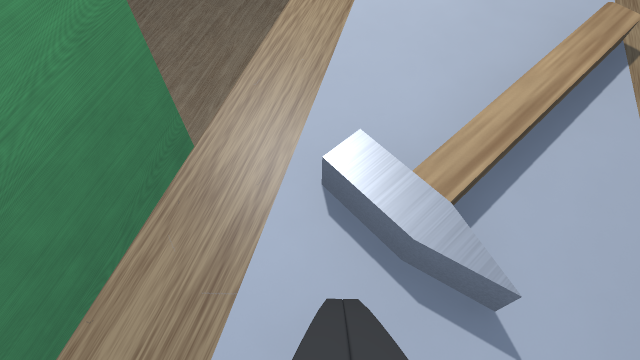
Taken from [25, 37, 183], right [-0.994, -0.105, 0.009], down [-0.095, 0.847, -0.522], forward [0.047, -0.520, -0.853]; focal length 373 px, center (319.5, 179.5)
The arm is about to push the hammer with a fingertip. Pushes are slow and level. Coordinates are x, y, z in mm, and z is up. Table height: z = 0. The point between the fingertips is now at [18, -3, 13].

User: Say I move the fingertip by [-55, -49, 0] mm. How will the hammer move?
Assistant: It slides, and turns counterclockwise by about 30° (seen from above).

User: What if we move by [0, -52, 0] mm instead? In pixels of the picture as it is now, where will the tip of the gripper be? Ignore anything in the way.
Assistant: [349, 201]

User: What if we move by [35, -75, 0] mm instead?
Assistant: [289, 158]

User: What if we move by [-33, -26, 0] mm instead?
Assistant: [416, 257]
